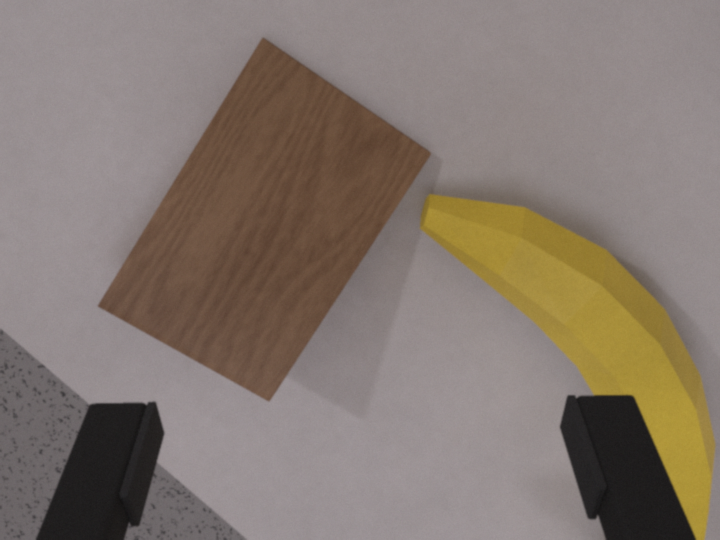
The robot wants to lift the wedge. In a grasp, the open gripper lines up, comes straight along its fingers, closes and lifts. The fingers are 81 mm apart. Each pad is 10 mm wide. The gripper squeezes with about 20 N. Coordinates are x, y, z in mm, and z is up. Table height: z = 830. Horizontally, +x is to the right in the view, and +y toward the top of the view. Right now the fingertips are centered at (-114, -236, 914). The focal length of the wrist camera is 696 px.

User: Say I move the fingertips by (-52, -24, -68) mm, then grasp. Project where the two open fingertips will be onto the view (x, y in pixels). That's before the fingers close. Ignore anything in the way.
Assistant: (55, 358) and (321, 354)

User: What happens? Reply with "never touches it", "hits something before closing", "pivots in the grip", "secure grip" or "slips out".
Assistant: slips out

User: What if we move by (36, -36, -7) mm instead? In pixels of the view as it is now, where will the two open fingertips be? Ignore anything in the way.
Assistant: (342, 533) and (694, 527)

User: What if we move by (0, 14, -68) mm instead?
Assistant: (217, 238) and (501, 234)
